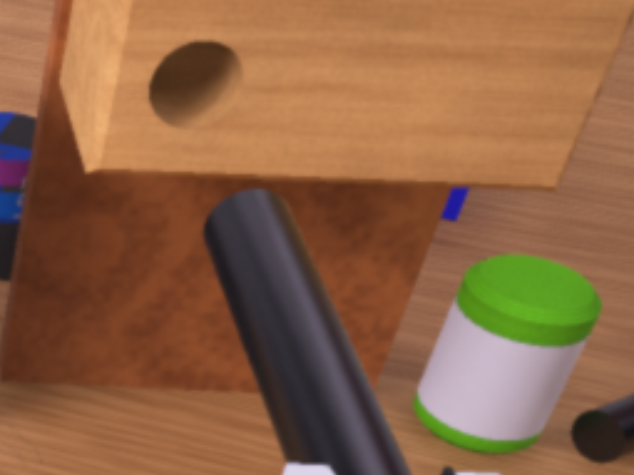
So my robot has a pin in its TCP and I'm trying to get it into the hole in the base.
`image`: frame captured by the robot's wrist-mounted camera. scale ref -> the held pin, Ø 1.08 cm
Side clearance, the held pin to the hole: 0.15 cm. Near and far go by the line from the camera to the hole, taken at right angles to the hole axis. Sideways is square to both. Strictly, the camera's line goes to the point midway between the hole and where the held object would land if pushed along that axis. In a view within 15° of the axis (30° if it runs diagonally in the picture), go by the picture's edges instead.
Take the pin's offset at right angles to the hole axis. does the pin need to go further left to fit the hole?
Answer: no
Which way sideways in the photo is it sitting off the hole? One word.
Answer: left
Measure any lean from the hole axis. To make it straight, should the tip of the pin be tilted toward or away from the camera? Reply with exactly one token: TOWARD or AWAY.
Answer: AWAY
